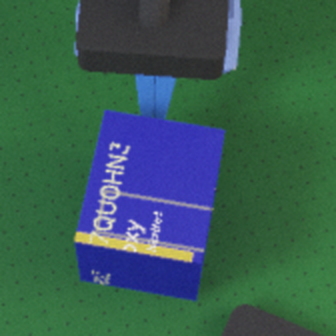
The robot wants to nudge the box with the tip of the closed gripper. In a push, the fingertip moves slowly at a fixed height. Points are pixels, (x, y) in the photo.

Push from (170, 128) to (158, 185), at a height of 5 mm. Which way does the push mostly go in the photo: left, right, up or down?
down

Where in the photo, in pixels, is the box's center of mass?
(151, 206)

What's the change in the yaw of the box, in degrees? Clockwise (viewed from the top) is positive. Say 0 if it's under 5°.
0
